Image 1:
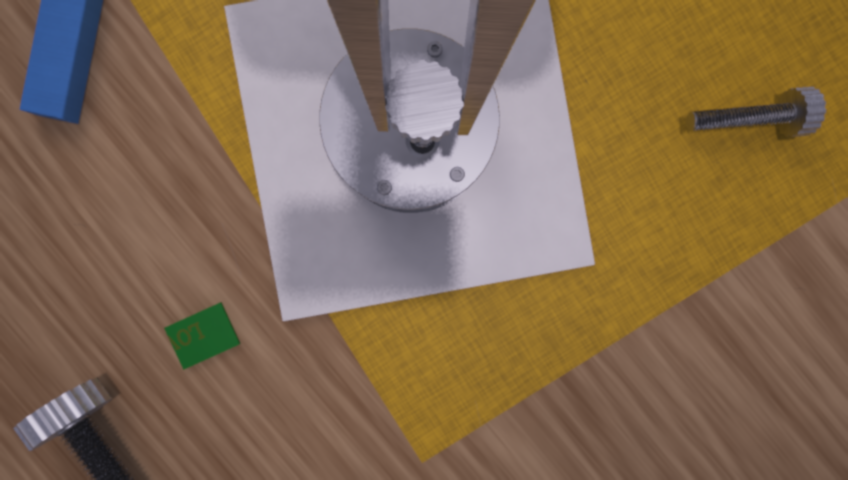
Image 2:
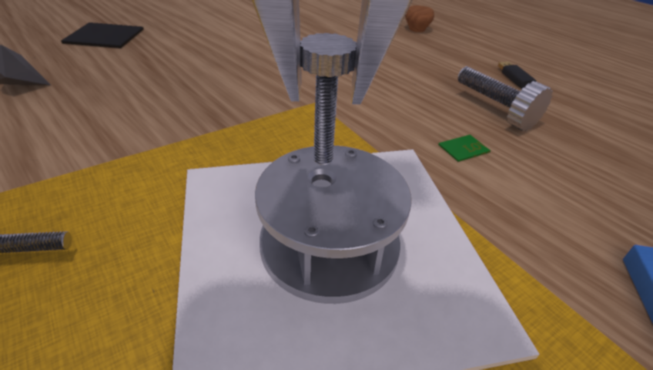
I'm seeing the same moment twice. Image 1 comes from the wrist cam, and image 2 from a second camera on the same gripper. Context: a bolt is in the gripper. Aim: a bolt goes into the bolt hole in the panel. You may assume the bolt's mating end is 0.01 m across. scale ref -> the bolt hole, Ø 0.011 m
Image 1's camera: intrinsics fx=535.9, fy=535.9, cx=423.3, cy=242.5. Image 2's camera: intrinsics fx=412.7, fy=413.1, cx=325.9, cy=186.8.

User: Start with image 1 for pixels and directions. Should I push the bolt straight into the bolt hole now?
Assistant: Yes. It's lined up and straight, so push it straight in.
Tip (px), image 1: (422,135)
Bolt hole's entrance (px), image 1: (422,140)
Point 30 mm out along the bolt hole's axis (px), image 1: (423,126)
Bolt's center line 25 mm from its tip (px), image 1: (423,123)
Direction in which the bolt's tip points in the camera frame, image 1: [-0.01, -0.02, 1.00]
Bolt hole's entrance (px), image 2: (322,177)
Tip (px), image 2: (323,159)
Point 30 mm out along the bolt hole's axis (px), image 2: (324,128)
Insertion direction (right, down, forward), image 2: [-0.04, 0.76, 0.65]
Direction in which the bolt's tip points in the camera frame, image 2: [-0.04, 0.76, 0.65]
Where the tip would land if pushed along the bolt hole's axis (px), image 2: (322,177)
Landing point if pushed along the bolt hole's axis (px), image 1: (422,140)

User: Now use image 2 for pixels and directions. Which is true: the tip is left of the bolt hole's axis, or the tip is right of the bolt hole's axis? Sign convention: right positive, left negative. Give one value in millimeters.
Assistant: 0.1
